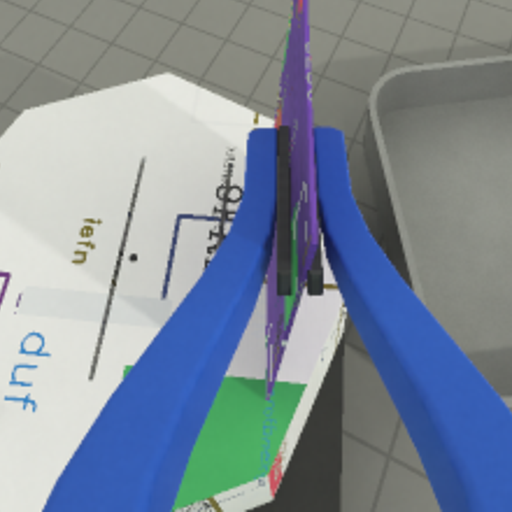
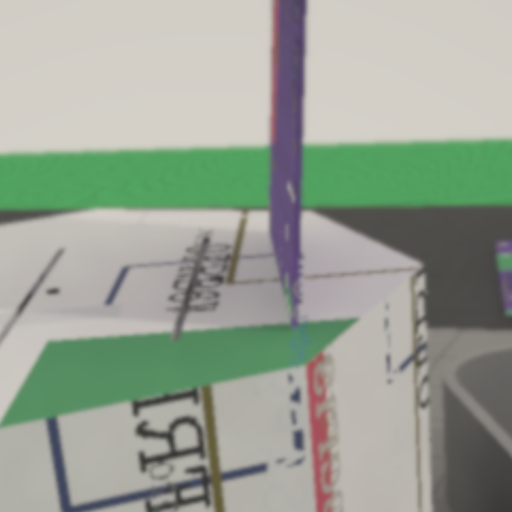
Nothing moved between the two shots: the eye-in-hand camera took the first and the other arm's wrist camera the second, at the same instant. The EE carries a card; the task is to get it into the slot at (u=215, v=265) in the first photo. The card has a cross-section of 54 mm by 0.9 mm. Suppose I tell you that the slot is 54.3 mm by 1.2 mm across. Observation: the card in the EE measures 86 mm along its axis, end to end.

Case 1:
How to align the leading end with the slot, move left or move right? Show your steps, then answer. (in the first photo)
Leading end at (268, 272), slot at (215, 265)
Gap along the axis ≈ 0.4 mm
Pushed straight in, it lands at (268, 272)
Its miss has a component of 50.9 px right
Scale that way ≈ 4.1 px/mm
Offset = 50.9 / 4.1 = 12.4 mm
Answer: left
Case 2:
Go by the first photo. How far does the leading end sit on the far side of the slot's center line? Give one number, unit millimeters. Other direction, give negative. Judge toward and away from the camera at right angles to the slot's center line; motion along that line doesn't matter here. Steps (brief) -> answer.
The first photo: leading end at (268, 272), slot at (215, 265)
The second photo: leading end at (281, 273), slot at (192, 281)
Let g be the gap along the axis, d the offset away from the first photo's camera, and s the offset to the right in the first photo
s ≈ 12.4 mm
In the first photo it looks -4.6 mm out along the axis: 0.35 g + 0.93 d - 0.09 s = -4.6
In the second photo it looks -0.1 mm out along the axis: 0.97 g + 0.26 d + 0.04 s = -0.1
Solving: g = 0.4 mm, d = -3.9 mm
Answer: -3.9
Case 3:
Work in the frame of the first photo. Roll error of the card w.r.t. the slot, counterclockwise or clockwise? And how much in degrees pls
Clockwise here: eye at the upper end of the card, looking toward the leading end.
counterclockwise, 5°
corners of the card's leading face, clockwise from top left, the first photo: (267, 174), (270, 174), (269, 392), (265, 392)
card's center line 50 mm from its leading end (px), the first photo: (286, 176)
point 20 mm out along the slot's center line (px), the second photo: (177, 141)
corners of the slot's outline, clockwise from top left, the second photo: (202, 238), (210, 237), (179, 337), (170, 337)
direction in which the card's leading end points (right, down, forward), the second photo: [0.00, 0.90, 0.44]
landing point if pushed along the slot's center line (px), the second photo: (281, 275)
